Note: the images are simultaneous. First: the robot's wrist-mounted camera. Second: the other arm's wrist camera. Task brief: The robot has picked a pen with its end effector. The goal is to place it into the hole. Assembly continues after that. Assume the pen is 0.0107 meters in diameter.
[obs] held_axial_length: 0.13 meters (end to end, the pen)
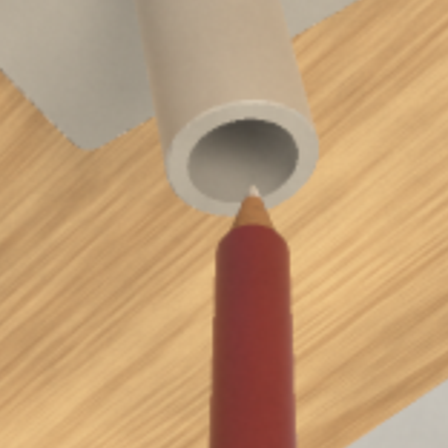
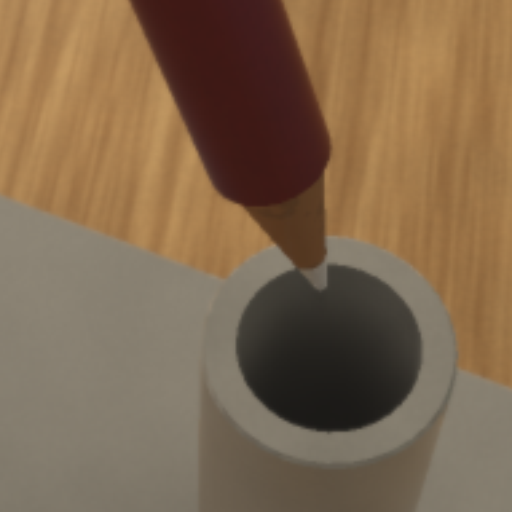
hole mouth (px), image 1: (243, 162)
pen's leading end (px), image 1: (252, 188)
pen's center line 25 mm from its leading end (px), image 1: (252, 277)
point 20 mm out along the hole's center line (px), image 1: (264, 254)
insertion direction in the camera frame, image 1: [-0.16, -0.82, 0.55]
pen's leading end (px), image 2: (321, 285)
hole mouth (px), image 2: (329, 345)
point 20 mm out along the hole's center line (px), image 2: (345, 239)
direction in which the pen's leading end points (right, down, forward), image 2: [0.25, 0.63, 0.74]
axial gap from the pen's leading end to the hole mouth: 8.3 mm
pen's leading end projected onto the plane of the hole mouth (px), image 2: (315, 327)
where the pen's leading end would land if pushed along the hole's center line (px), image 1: (244, 151)
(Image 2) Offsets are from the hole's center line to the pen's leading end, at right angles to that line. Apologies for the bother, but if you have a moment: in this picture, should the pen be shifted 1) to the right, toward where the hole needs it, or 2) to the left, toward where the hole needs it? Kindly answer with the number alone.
1
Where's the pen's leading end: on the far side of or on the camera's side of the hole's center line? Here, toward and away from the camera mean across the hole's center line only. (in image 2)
far side
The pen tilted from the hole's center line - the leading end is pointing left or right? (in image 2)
right
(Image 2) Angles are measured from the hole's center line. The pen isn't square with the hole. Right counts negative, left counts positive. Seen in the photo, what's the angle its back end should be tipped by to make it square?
-17°
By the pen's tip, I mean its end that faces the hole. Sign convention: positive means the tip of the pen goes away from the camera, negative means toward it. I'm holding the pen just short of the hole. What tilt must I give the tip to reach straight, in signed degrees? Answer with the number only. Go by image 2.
4
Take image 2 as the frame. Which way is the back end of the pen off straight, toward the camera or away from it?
Away from the camera, by 4°.
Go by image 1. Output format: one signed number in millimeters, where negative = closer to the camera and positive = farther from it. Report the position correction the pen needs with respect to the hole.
2.2
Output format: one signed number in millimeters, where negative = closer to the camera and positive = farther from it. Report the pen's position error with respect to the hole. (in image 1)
-2.2
